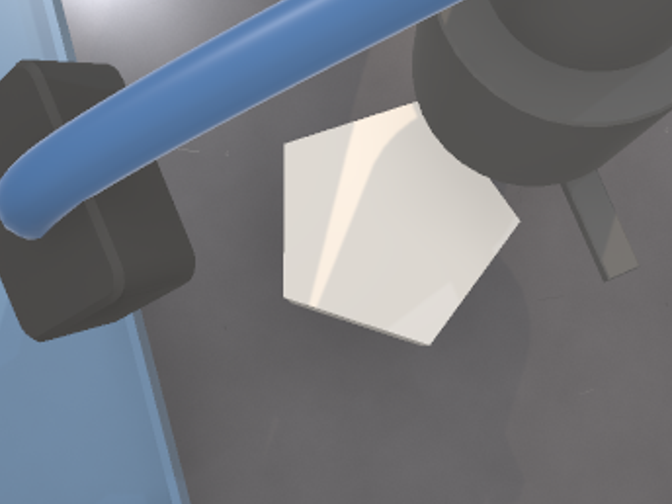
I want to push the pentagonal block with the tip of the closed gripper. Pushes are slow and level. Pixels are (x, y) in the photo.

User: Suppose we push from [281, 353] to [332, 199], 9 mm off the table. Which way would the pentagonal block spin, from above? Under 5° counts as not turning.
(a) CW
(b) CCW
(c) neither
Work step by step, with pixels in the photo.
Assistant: In the photo, it goes mostly up.
The center of mass is at [388, 228]. Projected to the push's height, it's at [387, 232].
The push's line passes left of the center of mass.
Pushing up, left of the center of mass, turns it clockwise.
Answer: a
